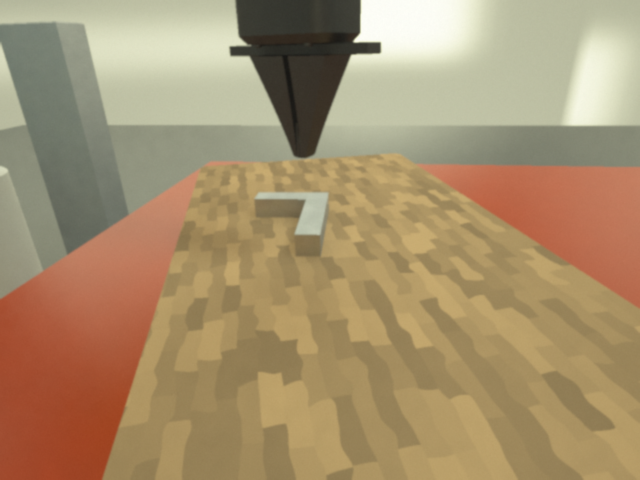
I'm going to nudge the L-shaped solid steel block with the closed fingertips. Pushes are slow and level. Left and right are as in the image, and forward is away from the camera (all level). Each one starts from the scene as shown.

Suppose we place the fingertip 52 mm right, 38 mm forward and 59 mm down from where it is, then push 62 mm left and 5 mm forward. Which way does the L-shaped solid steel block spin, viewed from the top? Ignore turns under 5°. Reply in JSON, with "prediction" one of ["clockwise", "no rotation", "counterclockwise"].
{"prediction": "clockwise"}

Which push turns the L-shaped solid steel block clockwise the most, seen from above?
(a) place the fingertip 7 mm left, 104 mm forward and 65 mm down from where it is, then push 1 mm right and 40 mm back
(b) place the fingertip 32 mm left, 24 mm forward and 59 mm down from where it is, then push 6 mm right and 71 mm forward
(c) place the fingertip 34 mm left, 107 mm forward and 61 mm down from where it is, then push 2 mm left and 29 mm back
(b)

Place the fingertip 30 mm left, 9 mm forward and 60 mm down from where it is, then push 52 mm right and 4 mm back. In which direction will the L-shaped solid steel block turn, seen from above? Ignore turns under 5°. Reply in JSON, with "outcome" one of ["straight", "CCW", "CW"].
{"outcome": "CCW"}
